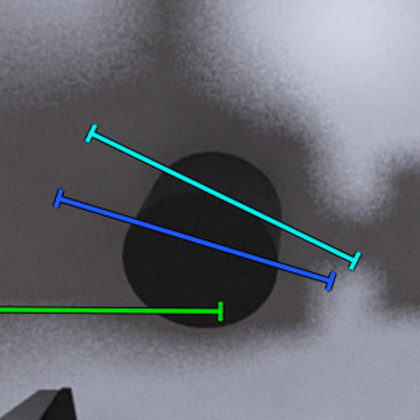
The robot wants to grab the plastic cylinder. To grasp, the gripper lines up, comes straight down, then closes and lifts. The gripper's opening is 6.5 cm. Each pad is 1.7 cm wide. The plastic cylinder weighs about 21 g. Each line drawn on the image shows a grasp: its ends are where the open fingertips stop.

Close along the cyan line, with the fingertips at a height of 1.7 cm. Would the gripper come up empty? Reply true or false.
false
